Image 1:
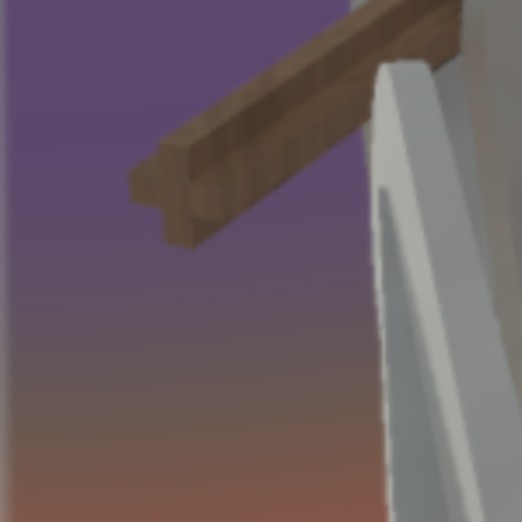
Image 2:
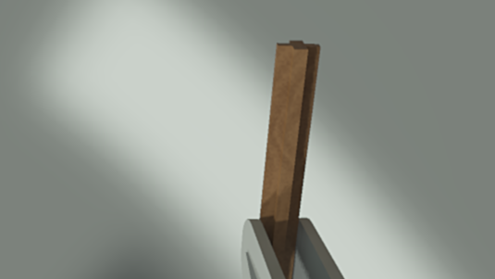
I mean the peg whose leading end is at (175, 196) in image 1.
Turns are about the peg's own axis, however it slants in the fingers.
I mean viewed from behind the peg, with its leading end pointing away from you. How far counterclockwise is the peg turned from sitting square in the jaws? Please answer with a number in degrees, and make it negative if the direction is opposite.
6
